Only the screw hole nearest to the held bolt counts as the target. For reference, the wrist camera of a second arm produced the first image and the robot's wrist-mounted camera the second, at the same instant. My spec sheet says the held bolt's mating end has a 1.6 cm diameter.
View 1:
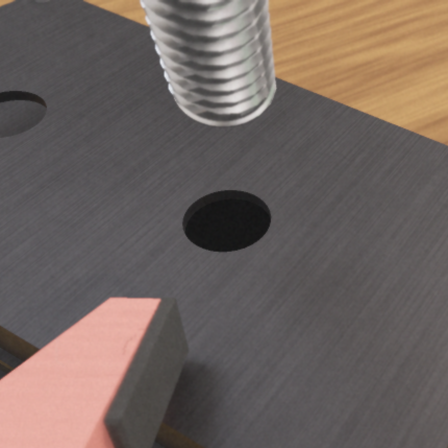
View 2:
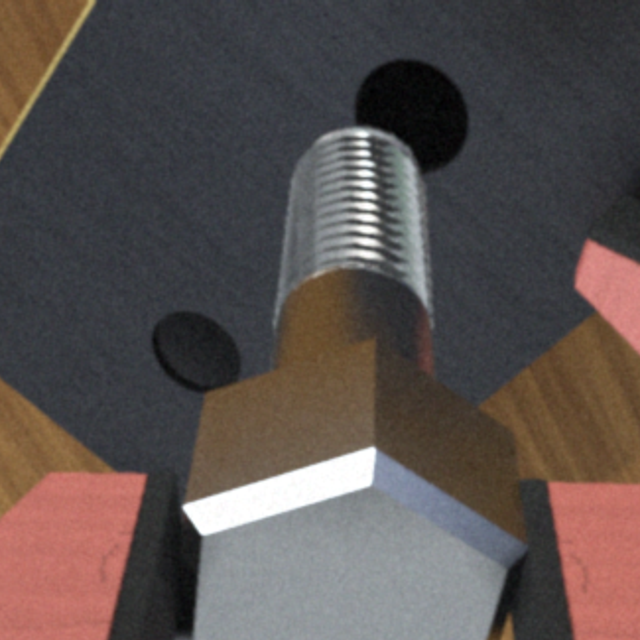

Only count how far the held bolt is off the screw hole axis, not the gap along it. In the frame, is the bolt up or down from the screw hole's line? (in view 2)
It's up from the line in the frame.
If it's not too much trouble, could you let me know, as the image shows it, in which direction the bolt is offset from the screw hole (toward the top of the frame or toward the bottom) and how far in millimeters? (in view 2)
Toward the top of the frame, 4 mm
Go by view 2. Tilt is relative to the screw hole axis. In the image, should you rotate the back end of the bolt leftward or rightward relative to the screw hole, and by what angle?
Leftward, 17°
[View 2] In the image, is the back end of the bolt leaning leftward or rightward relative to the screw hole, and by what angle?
Rightward, 17°
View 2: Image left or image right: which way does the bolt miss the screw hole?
Image right
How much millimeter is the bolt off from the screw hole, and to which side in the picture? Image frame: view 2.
2 mm to the right
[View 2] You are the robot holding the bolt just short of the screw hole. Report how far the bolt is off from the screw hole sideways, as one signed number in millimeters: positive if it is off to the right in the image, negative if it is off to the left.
+2 mm
